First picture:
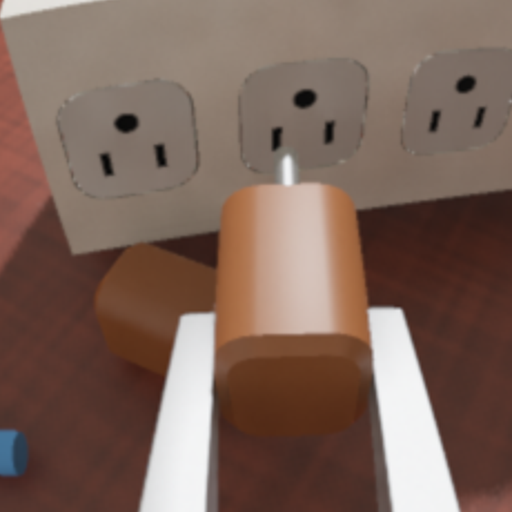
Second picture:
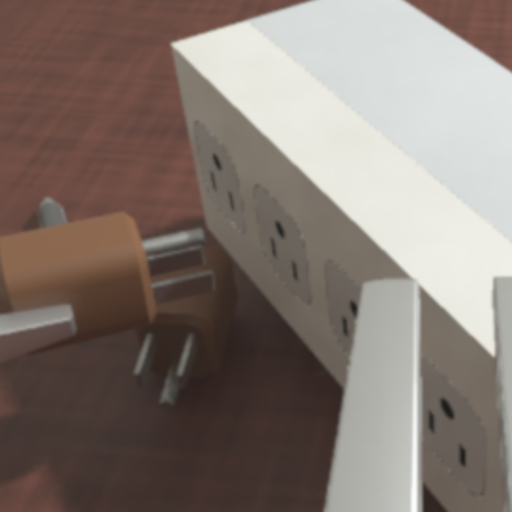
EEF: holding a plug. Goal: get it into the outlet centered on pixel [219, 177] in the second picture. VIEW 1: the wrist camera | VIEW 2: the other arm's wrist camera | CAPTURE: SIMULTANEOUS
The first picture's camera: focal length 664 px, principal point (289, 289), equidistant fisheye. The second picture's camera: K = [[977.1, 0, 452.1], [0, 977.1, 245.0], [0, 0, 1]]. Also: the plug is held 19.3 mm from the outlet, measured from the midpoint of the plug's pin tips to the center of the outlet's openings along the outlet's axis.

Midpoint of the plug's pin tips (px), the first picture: (286, 176)
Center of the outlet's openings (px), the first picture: (130, 143)
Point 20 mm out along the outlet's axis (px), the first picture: (135, 205)
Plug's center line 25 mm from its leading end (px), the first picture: (289, 265)
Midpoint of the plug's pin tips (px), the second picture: (206, 252)
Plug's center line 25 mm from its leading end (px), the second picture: (115, 273)
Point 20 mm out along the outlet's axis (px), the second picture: (159, 200)
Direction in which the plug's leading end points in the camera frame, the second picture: [0.91, -0.22, 0.36]
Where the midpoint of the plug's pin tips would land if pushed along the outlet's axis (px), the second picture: (267, 227)
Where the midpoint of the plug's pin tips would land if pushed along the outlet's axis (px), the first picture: (268, 119)
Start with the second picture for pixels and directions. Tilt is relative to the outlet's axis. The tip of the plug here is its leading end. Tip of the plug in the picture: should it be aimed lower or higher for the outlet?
higher
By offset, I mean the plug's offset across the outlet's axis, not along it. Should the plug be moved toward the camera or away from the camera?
away from the camera
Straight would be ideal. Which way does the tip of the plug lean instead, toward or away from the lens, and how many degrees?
Toward the lens, 7°
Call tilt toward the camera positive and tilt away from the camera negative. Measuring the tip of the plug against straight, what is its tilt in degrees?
+7°
